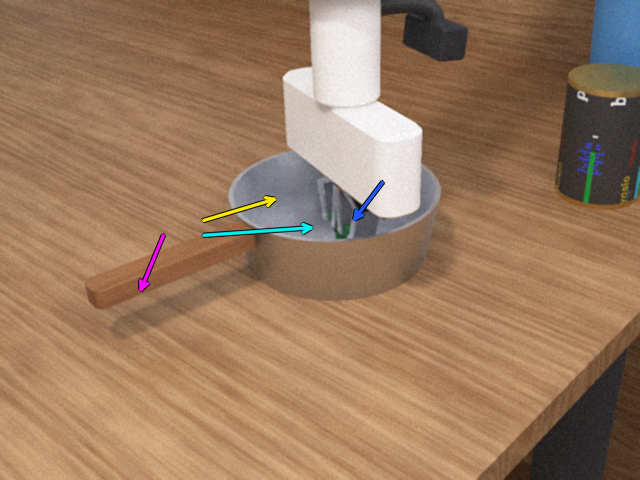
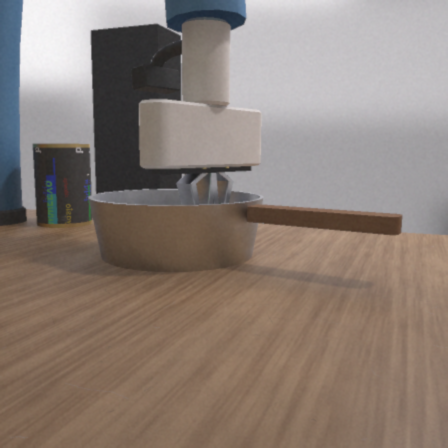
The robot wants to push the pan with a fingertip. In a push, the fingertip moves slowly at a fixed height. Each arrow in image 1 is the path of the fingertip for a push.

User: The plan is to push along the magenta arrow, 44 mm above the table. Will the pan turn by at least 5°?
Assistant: Yes

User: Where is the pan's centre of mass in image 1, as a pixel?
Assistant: (328, 232)
